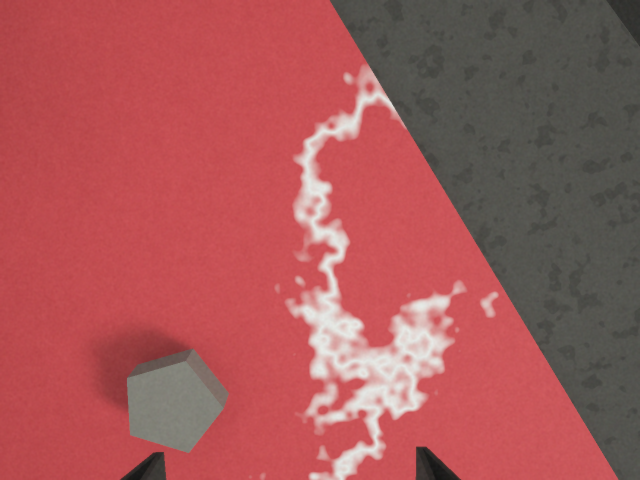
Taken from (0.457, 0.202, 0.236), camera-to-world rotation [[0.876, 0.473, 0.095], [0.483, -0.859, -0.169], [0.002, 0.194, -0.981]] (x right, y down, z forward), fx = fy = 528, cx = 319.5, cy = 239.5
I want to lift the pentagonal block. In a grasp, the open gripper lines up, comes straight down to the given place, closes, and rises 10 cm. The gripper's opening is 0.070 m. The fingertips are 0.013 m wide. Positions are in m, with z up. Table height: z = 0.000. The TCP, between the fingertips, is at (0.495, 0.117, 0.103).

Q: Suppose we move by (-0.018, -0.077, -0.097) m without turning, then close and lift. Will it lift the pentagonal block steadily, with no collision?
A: No

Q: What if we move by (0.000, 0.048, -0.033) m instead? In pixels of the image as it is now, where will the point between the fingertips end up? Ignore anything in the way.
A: (365, 290)

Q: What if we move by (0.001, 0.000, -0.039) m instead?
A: (299, 401)

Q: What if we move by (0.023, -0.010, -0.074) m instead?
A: (336, 404)

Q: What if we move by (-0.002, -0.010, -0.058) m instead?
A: (281, 395)
